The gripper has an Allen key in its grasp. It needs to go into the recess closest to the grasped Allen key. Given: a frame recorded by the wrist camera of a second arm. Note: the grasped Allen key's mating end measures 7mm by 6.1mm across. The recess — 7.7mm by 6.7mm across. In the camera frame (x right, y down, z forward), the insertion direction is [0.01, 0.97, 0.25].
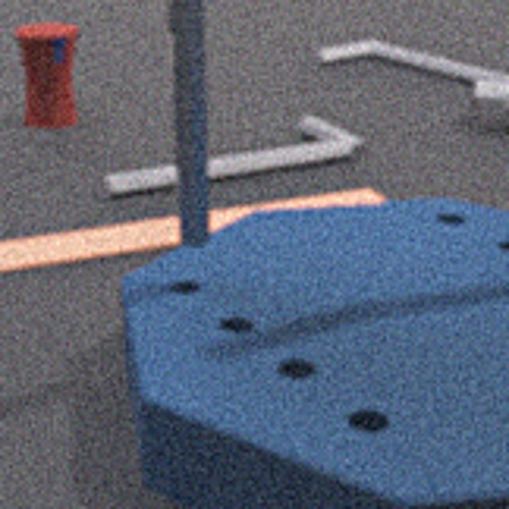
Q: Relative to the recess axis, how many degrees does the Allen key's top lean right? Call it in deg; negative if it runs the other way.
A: -1
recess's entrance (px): (185,287)
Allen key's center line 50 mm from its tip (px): (186,19)
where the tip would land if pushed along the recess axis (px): (194,284)

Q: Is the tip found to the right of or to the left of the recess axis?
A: right

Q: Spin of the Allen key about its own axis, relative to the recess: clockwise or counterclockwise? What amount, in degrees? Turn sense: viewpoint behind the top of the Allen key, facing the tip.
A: Hard to tell from this view: probably between 9 deg clockwise and 34 deg counterclockwise. A closer look or another angle would help.
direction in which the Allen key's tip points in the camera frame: [0.03, 0.85, 0.53]

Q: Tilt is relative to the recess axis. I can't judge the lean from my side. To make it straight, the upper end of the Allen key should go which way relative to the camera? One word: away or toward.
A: away
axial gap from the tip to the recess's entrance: 10 mm
